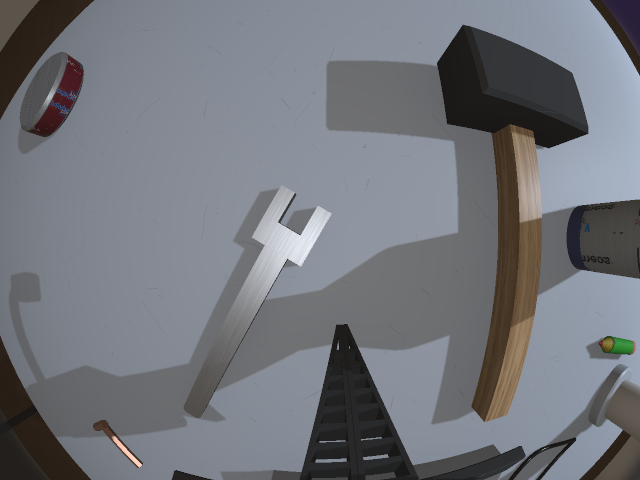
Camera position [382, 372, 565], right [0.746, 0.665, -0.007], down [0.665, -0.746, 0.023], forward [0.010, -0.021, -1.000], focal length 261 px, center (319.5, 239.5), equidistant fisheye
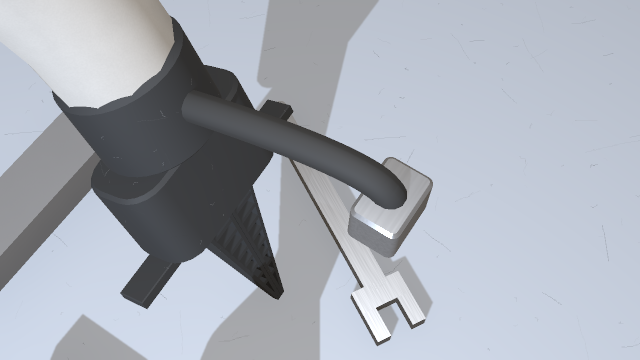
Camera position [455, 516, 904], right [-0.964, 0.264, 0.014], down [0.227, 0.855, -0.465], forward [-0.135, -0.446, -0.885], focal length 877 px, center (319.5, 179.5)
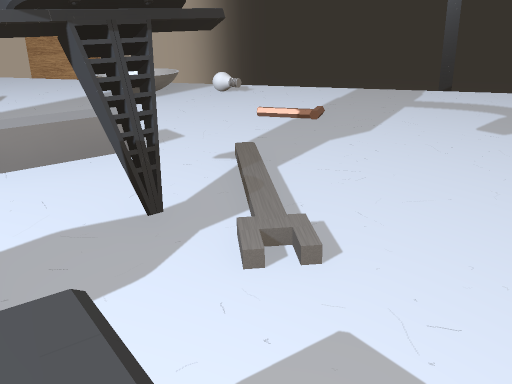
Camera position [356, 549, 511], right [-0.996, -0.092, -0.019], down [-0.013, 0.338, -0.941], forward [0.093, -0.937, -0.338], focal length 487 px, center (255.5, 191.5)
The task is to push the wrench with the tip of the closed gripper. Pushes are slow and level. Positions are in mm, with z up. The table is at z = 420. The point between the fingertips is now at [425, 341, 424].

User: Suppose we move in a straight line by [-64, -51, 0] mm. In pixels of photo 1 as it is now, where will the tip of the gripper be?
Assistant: [205, 314]

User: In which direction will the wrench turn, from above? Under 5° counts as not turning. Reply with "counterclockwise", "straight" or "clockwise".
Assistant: straight

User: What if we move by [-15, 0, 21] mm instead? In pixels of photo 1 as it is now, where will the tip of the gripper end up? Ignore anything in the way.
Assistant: [322, 323]
